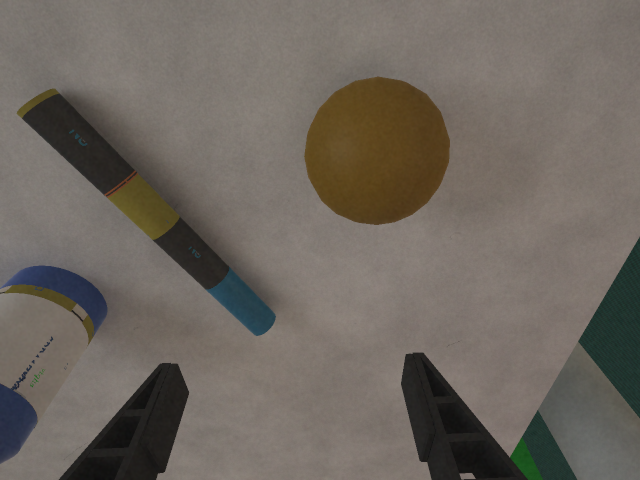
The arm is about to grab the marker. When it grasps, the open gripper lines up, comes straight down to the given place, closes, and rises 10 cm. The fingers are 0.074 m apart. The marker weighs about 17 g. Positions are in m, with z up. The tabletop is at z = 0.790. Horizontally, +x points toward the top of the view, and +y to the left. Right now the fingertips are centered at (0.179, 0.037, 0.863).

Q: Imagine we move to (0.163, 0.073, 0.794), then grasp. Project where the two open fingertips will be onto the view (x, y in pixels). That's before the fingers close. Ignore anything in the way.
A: (160, 282) and (300, 277)

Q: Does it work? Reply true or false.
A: true

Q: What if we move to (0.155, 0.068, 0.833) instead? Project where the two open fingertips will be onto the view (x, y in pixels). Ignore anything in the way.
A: (144, 354) and (310, 347)

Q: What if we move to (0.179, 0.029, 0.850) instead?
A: (215, 345) and (414, 336)

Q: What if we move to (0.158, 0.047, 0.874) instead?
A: (158, 442) and (372, 433)

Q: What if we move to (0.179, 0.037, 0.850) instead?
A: (194, 347) and (395, 338)

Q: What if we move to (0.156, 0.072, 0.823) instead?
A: (143, 334) and (302, 328)

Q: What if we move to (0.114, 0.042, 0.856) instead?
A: (208, 451) and (369, 444)

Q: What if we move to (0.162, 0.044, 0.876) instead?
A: (161, 445) and (382, 436)

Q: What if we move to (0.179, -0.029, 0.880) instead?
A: (385, 422) and (629, 412)
